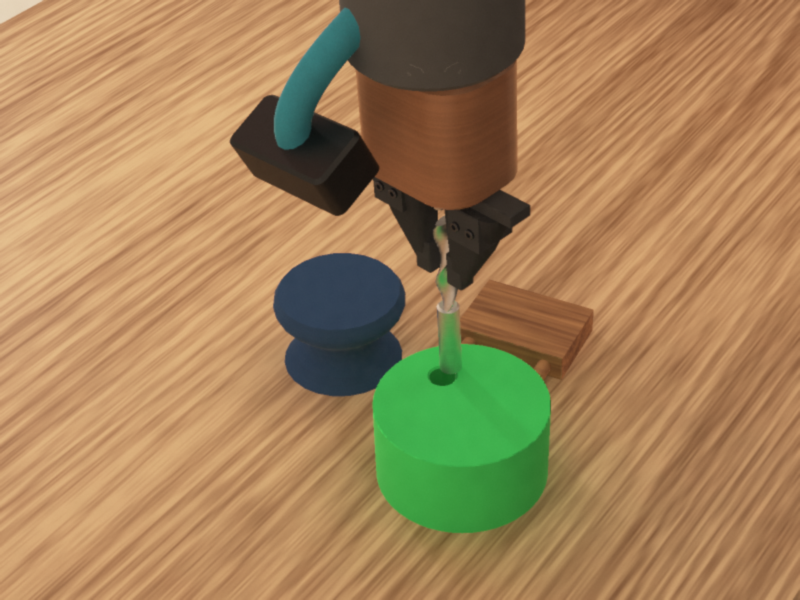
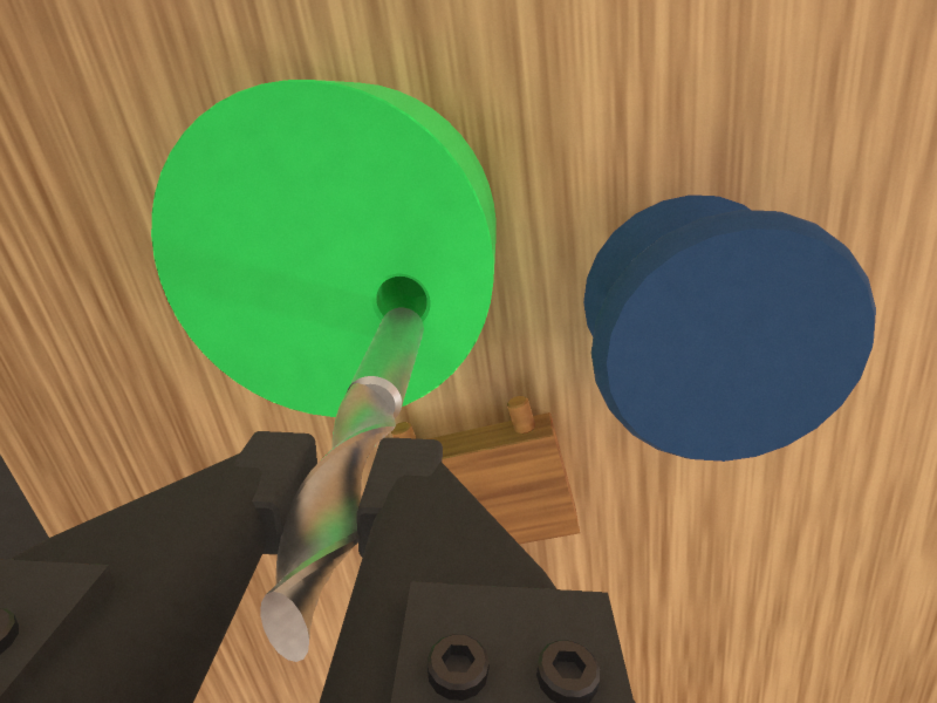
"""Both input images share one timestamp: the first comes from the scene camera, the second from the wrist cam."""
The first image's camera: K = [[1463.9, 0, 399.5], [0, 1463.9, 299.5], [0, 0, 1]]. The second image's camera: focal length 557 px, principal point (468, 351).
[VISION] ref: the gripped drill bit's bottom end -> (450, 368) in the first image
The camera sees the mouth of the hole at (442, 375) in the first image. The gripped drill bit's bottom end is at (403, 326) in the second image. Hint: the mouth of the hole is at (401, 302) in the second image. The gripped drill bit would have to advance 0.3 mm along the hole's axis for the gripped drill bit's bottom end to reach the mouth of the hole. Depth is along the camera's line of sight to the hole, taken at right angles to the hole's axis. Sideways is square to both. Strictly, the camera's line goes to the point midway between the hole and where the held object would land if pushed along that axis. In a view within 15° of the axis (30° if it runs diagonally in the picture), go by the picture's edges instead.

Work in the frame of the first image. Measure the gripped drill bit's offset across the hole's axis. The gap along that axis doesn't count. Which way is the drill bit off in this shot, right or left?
It's off to the right.

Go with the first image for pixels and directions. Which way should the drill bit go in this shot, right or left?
It should go left.

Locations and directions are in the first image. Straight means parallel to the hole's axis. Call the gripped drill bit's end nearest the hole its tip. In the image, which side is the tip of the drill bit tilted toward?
Right

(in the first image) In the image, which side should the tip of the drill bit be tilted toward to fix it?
Left

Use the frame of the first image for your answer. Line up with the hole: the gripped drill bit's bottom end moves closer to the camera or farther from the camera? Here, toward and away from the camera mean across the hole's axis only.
closer

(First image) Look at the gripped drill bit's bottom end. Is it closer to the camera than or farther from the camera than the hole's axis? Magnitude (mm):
5 mm farther

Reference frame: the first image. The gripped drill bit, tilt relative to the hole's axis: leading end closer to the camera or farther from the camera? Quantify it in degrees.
0 degrees
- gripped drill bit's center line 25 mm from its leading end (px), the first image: (449, 326)
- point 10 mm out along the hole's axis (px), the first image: (442, 358)
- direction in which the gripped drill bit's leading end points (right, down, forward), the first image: [0.06, 0.78, 0.63]
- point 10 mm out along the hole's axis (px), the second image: (393, 318)
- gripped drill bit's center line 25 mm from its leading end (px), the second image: (384, 373)
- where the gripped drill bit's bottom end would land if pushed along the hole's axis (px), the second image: (403, 325)
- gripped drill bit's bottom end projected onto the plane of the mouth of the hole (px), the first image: (450, 368)

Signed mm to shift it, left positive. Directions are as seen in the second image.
3 mm

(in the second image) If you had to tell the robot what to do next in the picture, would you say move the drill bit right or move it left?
I'd say move it left.
